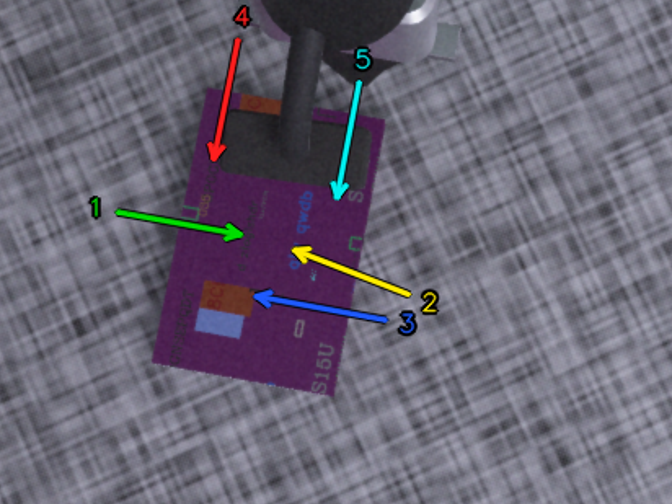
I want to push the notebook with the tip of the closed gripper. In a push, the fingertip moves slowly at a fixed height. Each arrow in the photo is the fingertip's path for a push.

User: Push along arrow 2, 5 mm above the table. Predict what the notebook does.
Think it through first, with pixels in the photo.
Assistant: The push goes from (408, 294) to (294, 250).
In the photo, it goes mostly left.
The center of mass is at (270, 242).
The push's line passes through the center of mass.
Pushing left, through the center of mass, slides it with almost no turn.
Answer: It slides along with almost no turn.
